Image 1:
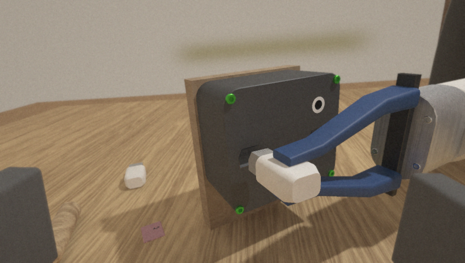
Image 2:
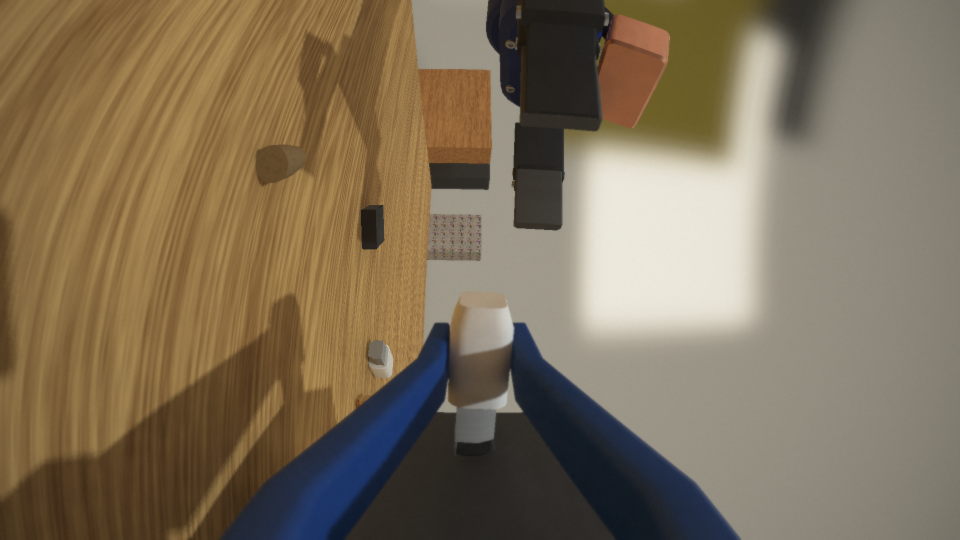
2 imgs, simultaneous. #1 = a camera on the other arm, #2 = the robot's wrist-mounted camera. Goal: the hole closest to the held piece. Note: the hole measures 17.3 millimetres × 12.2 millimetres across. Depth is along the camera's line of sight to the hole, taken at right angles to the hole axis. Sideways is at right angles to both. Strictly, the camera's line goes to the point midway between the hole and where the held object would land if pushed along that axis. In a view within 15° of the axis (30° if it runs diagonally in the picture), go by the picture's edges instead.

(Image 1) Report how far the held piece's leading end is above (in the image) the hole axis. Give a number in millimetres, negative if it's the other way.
2

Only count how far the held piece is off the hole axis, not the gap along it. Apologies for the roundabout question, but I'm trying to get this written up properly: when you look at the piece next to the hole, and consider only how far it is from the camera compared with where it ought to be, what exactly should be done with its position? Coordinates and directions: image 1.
Move it closer to the camera

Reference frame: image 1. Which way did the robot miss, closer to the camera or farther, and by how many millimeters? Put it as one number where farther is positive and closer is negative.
+2 mm

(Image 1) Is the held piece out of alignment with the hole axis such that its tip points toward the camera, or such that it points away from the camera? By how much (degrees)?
Away, 3°

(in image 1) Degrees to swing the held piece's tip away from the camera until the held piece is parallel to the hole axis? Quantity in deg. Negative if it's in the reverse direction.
-3

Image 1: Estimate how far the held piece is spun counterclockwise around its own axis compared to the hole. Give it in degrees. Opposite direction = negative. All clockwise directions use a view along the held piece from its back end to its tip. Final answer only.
-2
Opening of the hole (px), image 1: (250, 156)
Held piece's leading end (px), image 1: (259, 158)
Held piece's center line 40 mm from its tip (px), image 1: (301, 184)
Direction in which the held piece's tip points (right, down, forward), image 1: [-0.43, -0.23, 0.87]
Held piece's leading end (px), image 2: (474, 428)
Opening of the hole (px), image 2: (474, 439)
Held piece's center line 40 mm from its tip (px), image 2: (482, 312)
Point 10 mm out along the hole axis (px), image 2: (474, 415)
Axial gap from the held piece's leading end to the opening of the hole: 7 mm
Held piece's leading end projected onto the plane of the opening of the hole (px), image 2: (474, 443)
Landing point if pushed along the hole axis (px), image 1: (254, 155)

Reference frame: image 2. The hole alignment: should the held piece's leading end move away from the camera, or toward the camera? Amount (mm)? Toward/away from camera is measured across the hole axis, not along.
Away, 3 mm

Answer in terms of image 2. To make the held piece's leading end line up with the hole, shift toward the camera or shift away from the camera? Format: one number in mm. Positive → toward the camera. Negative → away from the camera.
-3
